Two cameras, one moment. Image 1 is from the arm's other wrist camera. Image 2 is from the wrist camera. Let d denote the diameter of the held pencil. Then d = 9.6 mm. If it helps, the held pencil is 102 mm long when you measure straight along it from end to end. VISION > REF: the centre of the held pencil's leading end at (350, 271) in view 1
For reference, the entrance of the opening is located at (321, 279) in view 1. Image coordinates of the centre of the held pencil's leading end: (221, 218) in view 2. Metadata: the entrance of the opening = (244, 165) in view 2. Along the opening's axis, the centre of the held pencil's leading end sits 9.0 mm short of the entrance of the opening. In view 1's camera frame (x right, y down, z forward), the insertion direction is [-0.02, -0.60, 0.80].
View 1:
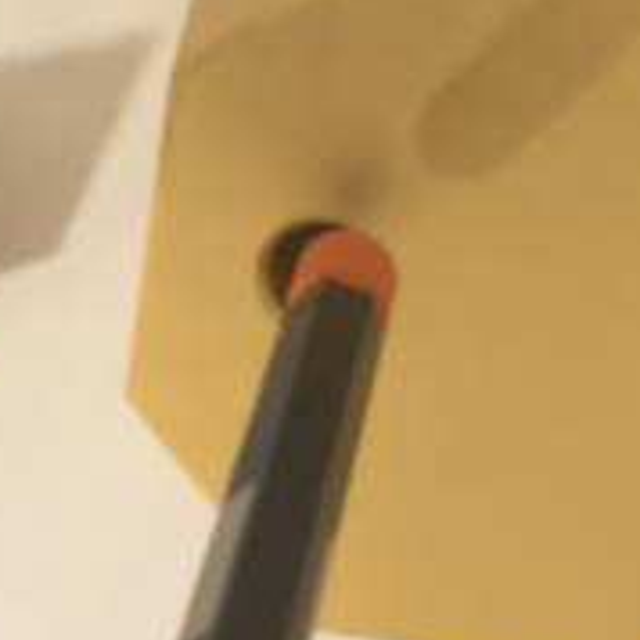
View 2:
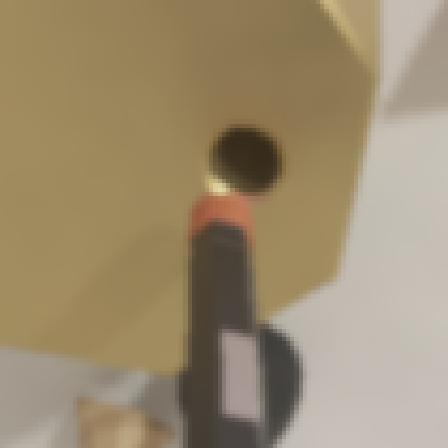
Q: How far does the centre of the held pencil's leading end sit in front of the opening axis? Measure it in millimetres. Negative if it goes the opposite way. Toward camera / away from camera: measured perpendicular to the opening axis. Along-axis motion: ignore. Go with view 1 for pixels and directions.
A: 4.9
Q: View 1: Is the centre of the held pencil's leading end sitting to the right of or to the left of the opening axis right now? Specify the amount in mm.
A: 2.8 mm right
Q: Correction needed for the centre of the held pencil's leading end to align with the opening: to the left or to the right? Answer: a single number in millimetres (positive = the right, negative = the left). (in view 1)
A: -2.8
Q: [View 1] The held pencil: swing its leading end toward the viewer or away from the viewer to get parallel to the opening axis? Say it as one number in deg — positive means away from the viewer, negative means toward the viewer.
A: 4
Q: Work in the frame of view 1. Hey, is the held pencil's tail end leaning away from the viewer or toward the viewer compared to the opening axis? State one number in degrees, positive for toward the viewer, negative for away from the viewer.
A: -4
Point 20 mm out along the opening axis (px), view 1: (315, 367)
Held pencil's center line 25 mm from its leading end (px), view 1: (312, 403)
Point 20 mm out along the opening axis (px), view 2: (232, 223)
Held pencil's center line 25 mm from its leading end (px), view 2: (222, 292)
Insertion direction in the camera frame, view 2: [-0.02, -0.60, 0.80]
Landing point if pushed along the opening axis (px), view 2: (226, 193)
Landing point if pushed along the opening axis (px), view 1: (351, 235)
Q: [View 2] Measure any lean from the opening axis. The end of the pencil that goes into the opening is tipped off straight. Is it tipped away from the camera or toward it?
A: away
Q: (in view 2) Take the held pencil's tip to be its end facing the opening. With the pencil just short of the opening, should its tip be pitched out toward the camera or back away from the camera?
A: Out toward the camera
